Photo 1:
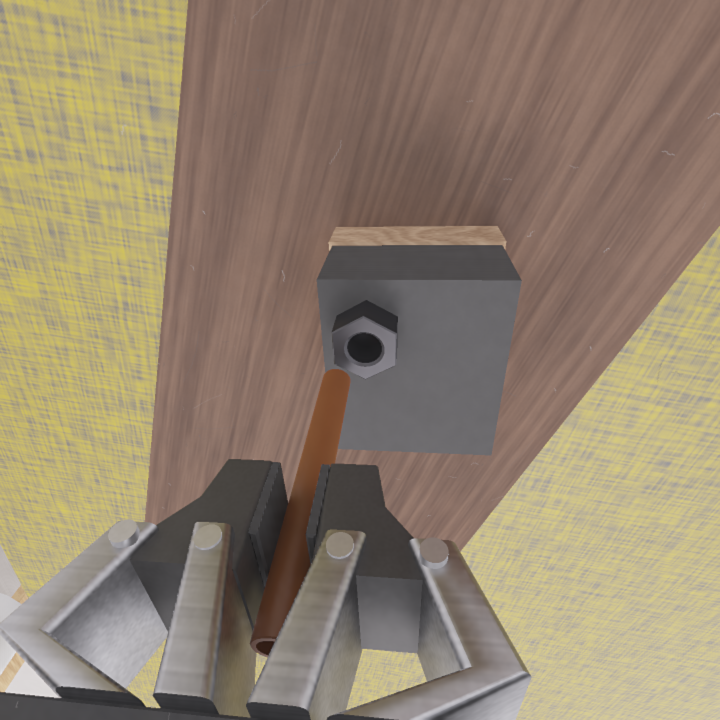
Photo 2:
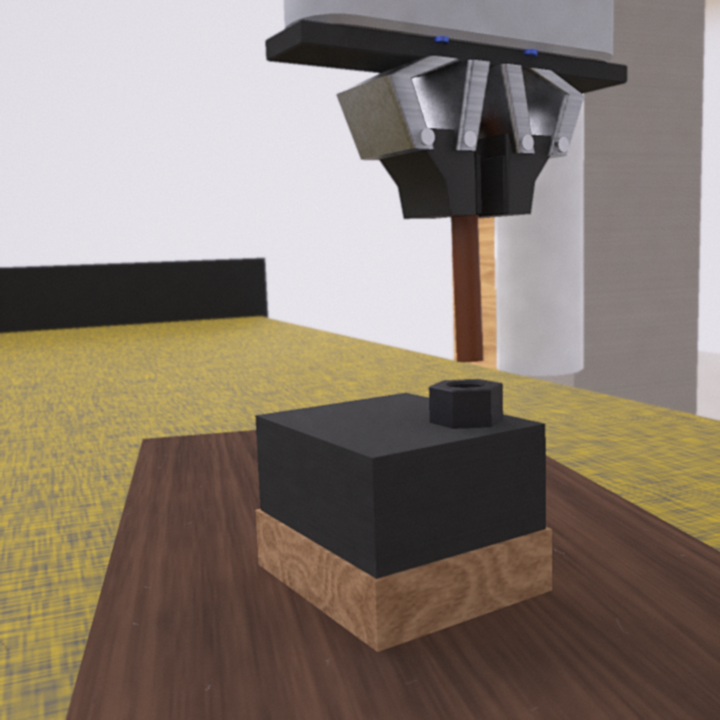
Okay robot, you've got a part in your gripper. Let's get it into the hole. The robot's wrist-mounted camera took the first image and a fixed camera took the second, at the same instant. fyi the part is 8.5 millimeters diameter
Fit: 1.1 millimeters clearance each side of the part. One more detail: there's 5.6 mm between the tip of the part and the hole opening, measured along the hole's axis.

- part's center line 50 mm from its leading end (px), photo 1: (303,523)
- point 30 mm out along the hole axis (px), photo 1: (353,412)
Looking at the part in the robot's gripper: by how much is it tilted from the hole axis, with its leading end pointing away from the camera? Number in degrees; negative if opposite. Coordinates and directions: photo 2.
-2
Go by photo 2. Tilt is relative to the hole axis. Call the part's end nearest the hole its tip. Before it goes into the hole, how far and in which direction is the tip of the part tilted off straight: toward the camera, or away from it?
2° toward the camera
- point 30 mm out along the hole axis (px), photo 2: (463,285)
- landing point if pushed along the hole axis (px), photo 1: (339,369)
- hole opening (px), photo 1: (364,349)
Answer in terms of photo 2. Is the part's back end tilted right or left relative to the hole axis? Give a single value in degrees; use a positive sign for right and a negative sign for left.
-1
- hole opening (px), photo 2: (465,384)
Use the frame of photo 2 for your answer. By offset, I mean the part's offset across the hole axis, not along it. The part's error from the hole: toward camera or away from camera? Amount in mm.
Away from camera, 11.1 mm.
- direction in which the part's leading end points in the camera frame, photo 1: [0.10, -0.58, 0.81]
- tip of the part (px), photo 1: (336,380)
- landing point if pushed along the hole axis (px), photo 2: (470,378)
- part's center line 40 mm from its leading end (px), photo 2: (465,233)
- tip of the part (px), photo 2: (470,360)
